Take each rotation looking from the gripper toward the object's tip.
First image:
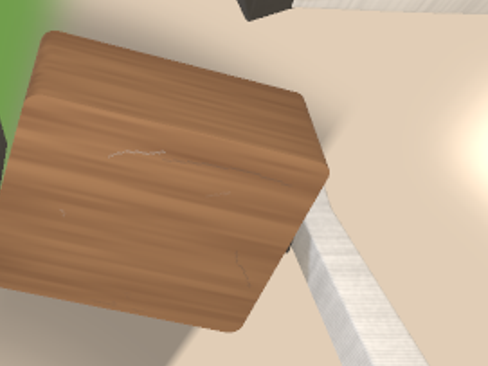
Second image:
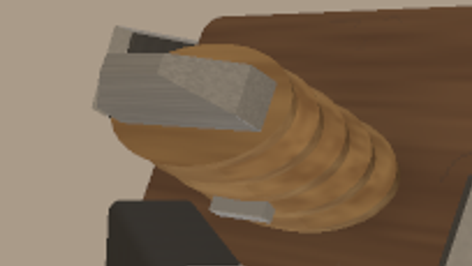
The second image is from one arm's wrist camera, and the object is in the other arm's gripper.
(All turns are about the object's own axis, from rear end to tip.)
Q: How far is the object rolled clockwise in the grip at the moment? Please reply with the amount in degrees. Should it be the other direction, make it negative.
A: +17

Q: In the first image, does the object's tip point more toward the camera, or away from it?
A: away

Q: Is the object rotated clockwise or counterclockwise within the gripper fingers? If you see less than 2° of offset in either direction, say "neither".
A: clockwise
